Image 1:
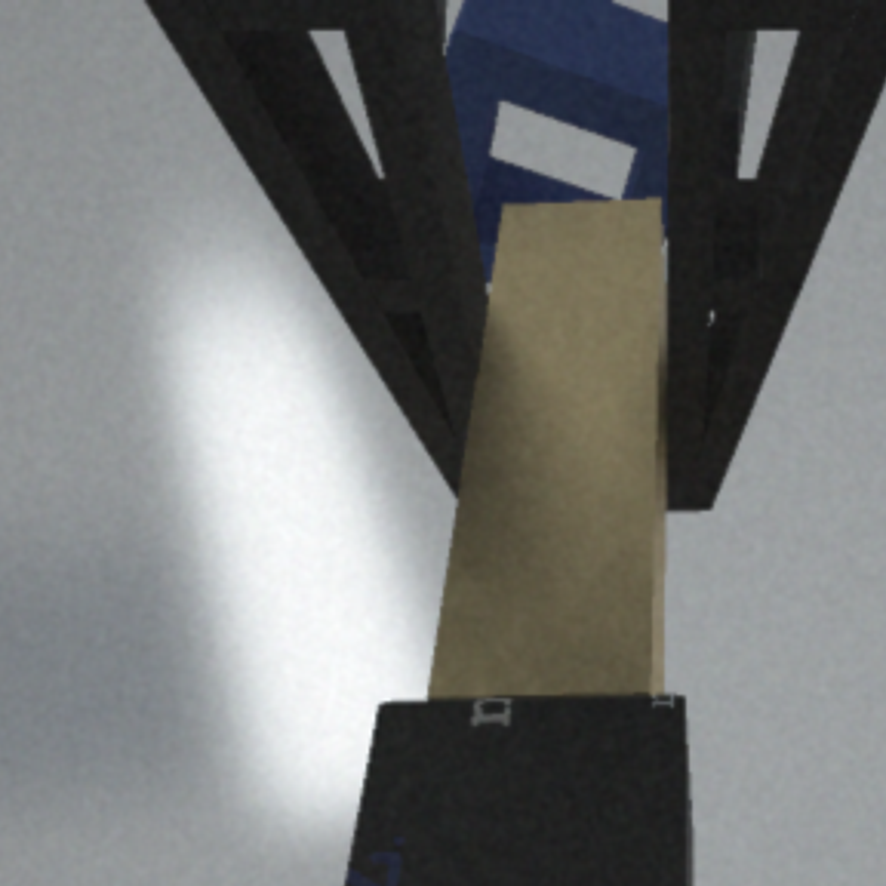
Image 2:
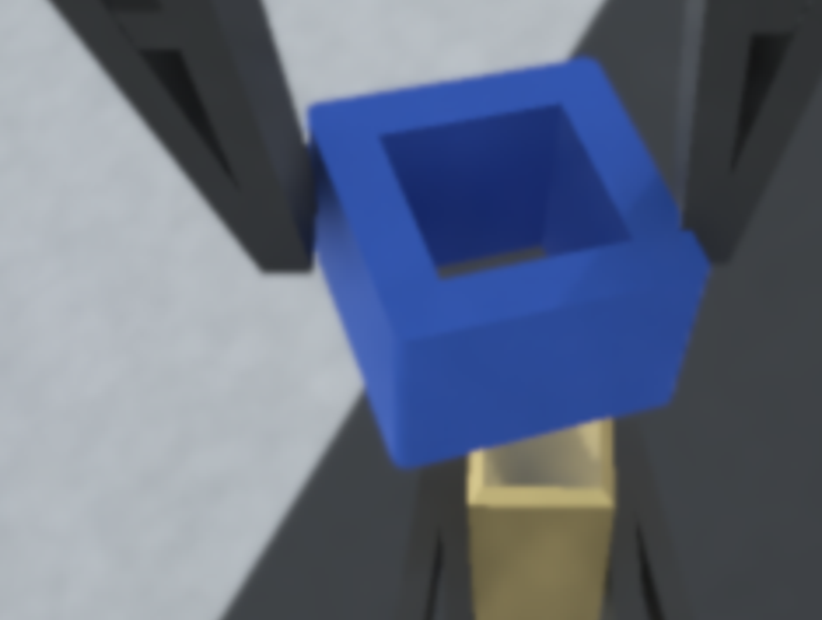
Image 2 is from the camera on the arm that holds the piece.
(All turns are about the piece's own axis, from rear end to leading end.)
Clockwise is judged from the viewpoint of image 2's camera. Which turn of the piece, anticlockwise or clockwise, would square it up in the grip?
Clockwise
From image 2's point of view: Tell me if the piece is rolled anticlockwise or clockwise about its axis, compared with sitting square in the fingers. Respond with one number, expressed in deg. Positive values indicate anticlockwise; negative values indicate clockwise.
+20
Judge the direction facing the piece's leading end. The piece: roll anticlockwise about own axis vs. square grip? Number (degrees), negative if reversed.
-20
